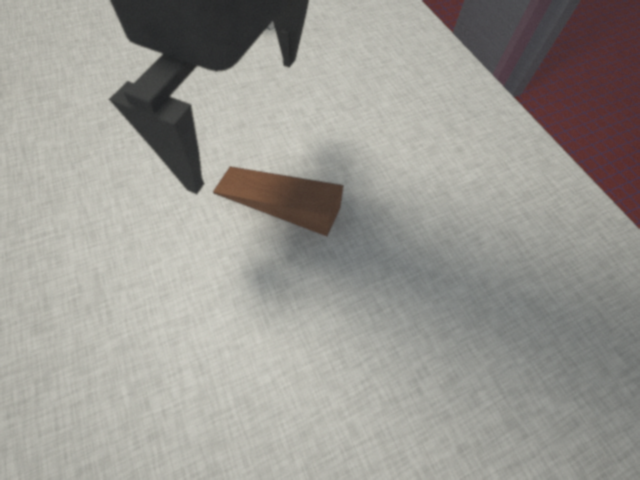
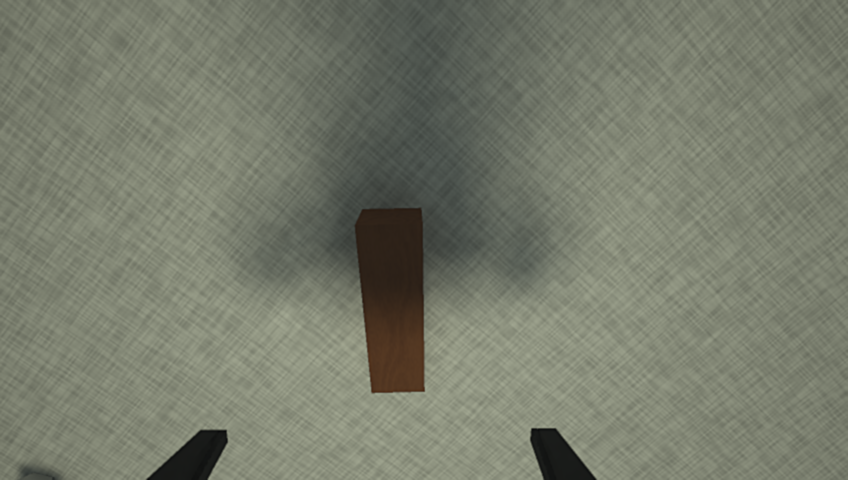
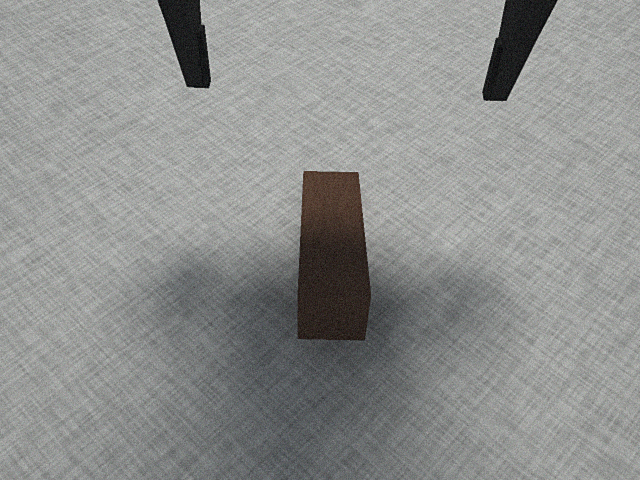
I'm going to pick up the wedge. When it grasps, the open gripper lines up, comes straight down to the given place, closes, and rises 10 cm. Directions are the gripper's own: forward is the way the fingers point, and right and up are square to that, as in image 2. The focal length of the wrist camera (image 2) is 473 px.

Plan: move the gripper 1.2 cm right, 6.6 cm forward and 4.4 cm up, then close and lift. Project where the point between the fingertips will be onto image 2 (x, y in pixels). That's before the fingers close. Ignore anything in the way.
(414, 251)

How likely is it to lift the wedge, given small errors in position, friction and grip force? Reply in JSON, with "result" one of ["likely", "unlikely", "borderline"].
{"result": "likely"}

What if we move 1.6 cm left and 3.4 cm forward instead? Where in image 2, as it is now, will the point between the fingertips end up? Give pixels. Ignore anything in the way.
(345, 378)

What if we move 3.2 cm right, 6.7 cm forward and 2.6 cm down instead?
(456, 387)

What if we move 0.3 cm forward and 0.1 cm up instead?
(380, 424)
